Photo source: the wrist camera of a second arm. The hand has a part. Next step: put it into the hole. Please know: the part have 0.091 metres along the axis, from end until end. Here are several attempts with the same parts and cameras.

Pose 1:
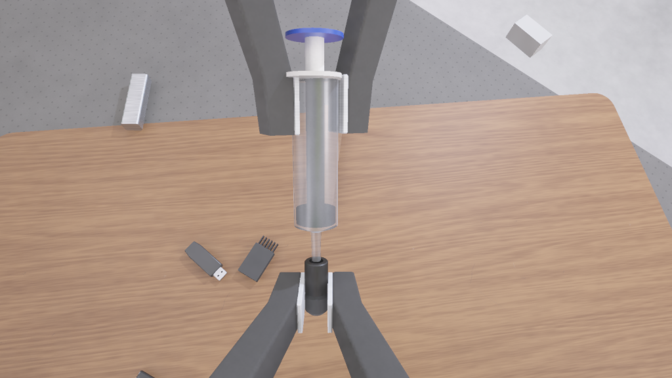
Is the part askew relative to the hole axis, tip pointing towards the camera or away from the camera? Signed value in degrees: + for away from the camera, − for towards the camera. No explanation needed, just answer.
0
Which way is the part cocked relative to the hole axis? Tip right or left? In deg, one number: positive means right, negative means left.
0
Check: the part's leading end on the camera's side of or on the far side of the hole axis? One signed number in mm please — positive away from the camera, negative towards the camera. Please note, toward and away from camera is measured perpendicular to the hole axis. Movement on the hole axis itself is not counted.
0.0
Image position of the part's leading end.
x=316, y=260
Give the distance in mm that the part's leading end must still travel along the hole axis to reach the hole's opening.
0.1 mm

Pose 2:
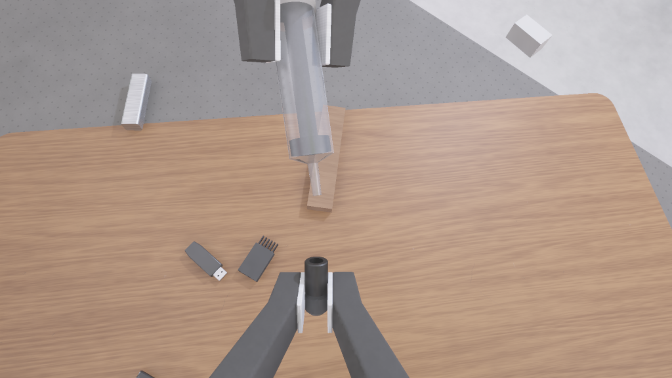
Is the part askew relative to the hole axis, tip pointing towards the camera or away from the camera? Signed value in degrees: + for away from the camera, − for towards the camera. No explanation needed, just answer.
-11
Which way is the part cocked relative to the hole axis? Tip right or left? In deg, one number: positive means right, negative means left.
7
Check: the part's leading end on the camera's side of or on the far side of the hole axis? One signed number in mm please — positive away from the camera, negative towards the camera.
-1.4
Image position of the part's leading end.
x=317, y=195
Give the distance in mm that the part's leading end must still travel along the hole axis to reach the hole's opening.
28.9 mm

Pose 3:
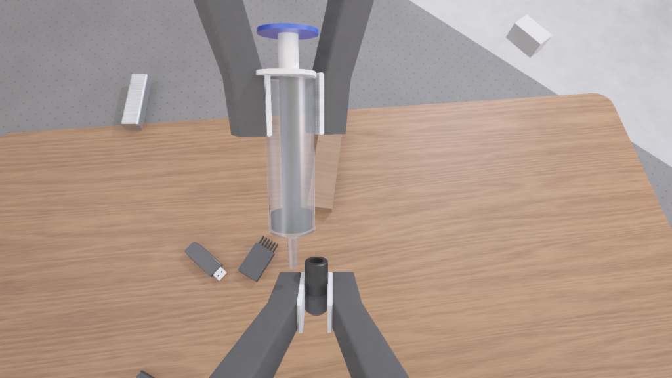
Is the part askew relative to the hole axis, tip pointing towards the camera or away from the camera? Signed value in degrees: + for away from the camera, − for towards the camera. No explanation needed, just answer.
0
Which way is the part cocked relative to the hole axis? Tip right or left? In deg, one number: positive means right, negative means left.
0
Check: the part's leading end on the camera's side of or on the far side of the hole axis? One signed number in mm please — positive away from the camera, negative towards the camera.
-6.2
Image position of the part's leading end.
x=293, y=267
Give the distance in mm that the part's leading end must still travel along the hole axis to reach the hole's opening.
0.1 mm

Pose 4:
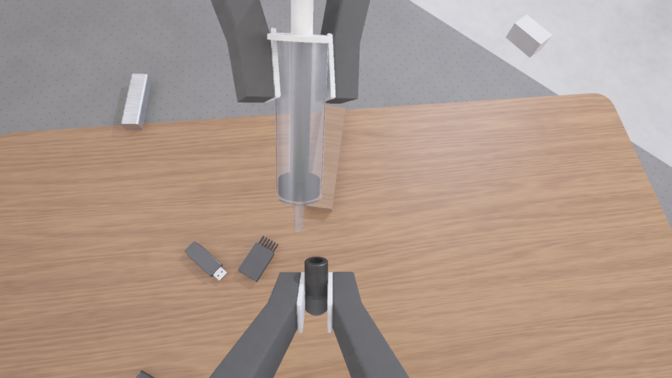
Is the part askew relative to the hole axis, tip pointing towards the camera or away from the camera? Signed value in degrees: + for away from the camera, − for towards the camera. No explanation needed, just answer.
12
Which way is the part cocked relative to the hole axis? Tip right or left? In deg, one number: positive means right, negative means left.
-2
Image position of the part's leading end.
x=298, y=230
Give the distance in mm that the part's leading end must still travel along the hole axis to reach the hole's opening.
13.6 mm

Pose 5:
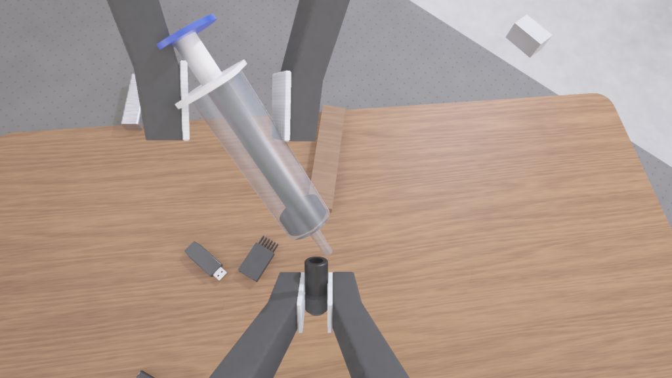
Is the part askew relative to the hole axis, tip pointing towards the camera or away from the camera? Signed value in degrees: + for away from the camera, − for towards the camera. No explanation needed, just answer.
15
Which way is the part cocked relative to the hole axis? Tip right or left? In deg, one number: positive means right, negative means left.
28
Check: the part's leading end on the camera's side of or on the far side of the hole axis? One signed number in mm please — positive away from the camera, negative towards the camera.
-10.8
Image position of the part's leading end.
x=328, y=252
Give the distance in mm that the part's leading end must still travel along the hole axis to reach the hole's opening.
7.8 mm

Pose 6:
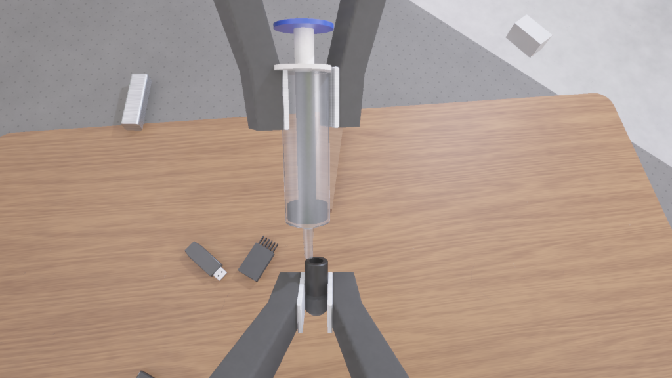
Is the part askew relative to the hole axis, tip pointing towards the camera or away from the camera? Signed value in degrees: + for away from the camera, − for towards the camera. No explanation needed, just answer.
1
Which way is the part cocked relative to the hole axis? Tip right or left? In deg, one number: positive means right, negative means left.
0
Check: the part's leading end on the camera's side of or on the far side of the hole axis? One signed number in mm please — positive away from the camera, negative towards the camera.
-1.8
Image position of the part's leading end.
x=308, y=256
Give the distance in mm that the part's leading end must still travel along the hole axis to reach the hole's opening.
2.5 mm

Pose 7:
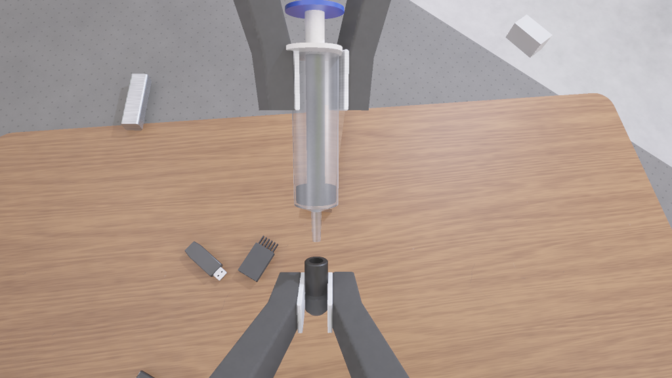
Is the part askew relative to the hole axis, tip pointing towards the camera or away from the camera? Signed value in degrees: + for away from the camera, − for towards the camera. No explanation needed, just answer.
0
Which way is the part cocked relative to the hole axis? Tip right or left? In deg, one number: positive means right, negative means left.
0
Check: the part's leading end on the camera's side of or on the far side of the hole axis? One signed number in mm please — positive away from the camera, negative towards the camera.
-0.3
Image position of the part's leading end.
x=316, y=240
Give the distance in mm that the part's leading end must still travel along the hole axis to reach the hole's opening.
9.1 mm

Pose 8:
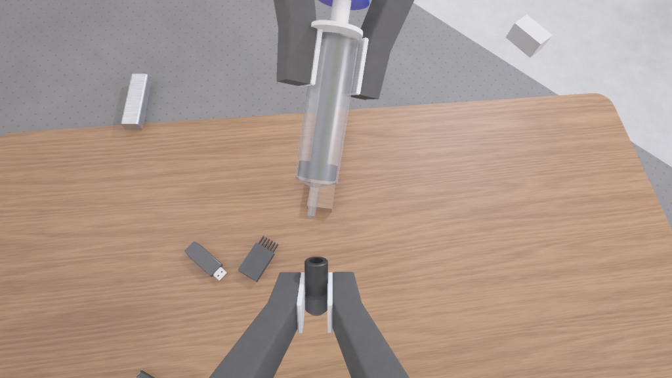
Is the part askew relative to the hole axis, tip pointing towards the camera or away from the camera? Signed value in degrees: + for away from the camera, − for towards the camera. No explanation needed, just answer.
-3
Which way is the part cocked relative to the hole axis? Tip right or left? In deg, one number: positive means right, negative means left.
-9
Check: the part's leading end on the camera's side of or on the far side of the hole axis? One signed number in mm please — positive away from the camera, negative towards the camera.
6.1
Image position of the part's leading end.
x=310, y=216
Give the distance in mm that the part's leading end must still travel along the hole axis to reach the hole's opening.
17.7 mm
